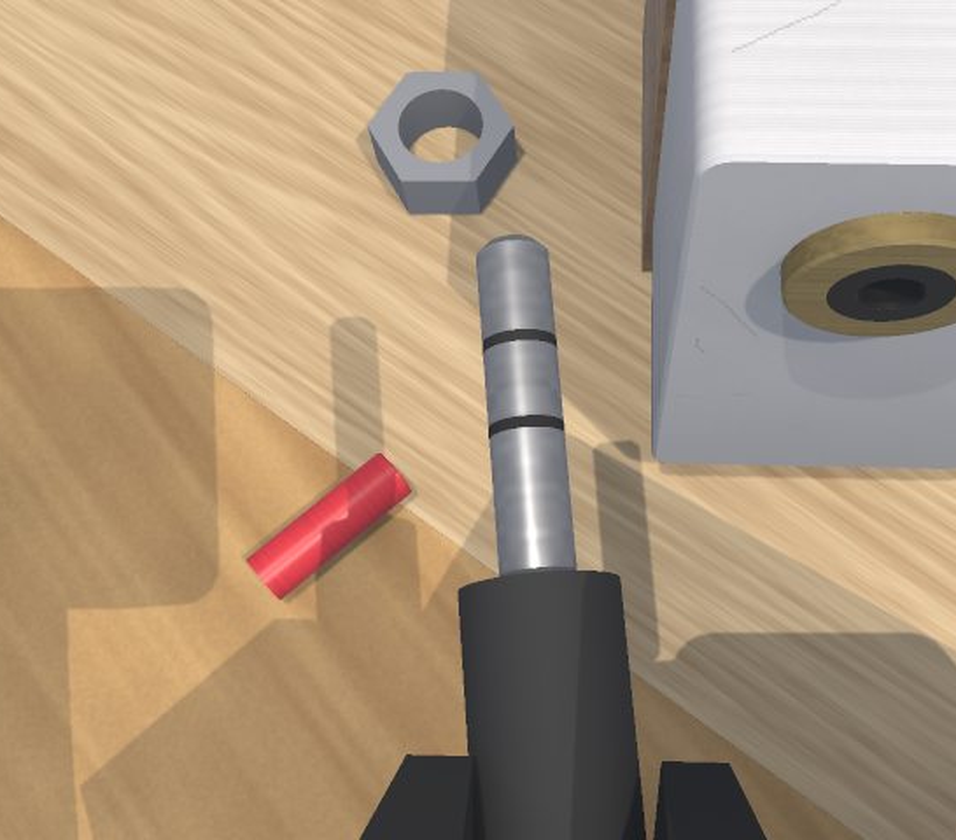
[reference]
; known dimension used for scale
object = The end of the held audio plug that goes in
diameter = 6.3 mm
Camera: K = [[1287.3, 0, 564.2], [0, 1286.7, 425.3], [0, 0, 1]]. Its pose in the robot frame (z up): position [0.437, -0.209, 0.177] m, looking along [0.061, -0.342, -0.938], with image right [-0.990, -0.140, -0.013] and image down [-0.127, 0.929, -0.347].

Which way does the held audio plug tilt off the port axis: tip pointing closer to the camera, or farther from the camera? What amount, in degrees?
closer, 5°
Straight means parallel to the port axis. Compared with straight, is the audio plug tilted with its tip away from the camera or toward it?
It's tilted with its tip toward the camera.
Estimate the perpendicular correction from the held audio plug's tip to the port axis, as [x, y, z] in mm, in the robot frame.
[-34.9, -4.0, -9.2]
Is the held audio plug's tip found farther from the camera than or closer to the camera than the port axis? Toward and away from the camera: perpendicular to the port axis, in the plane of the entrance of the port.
closer
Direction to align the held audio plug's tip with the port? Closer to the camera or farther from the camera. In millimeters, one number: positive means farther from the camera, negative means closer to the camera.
13
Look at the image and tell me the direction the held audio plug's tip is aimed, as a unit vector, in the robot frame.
[0.22, -0.97, 0.08]
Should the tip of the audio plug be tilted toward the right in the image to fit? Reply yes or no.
yes
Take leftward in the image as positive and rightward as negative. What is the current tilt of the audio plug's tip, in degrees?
6°
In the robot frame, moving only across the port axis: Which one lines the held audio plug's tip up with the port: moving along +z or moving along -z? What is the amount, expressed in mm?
-z, 9 mm
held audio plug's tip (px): (511, 245)
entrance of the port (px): (891, 294)
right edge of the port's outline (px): (927, 293)
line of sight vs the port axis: 64°
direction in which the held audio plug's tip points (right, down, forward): [-0.09, -0.96, 0.27]
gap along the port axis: 0 mm
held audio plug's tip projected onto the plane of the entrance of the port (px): (511, 240)
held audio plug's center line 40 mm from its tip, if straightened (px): (490, 709)
